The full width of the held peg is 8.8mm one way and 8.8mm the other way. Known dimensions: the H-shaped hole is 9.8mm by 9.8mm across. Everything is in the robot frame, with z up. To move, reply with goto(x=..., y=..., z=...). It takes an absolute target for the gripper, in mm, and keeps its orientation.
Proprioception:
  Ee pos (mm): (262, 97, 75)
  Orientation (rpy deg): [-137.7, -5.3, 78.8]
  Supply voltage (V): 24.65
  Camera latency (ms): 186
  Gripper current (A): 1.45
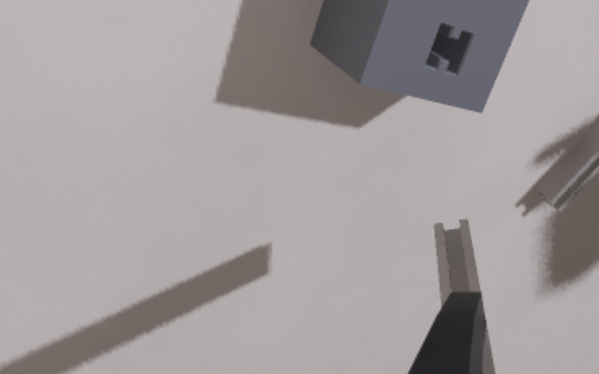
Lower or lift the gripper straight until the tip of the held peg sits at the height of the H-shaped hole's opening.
goto(x=262, y=97, z=63)
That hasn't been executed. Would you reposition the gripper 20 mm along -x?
goto(x=242, y=97, z=75)
